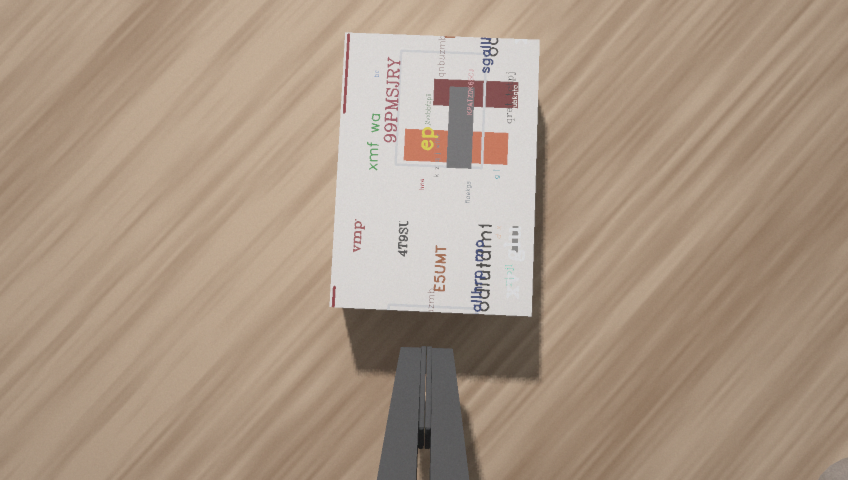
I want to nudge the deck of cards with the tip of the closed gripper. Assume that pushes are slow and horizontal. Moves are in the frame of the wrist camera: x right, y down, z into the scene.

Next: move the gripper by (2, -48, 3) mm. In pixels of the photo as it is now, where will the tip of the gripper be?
(433, 221)

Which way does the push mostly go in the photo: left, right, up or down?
up

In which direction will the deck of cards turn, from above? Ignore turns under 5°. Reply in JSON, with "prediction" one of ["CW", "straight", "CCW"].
{"prediction": "straight"}
